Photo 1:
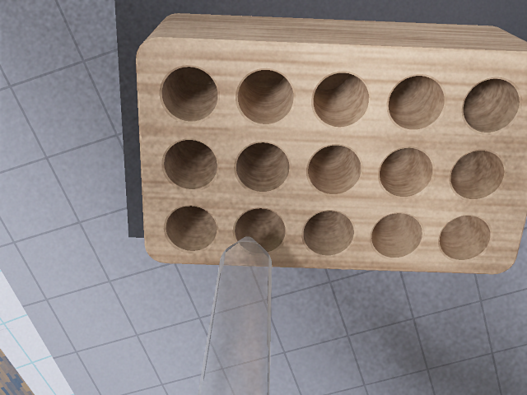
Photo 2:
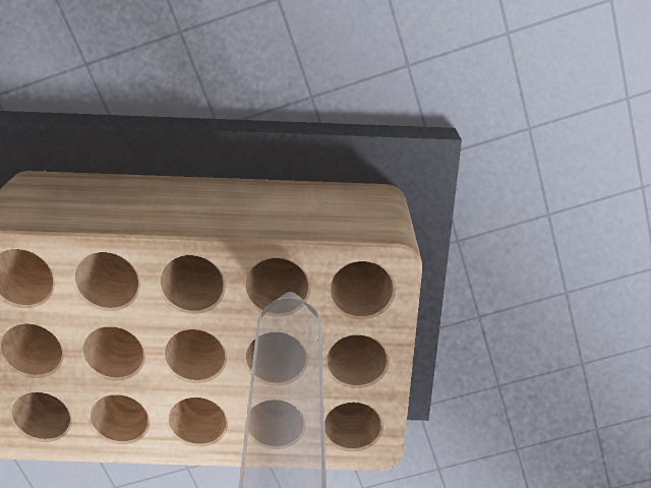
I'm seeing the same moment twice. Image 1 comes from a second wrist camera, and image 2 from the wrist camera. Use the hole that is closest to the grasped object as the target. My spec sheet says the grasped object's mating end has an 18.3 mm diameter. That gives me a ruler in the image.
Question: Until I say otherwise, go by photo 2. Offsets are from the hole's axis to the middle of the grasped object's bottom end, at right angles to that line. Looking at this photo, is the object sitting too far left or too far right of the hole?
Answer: It's sitting too far right.
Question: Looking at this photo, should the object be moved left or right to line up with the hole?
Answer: It should be moved left.
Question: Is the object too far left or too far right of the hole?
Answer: right
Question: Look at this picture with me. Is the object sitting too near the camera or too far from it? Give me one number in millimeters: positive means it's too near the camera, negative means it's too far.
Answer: +0.7 mm
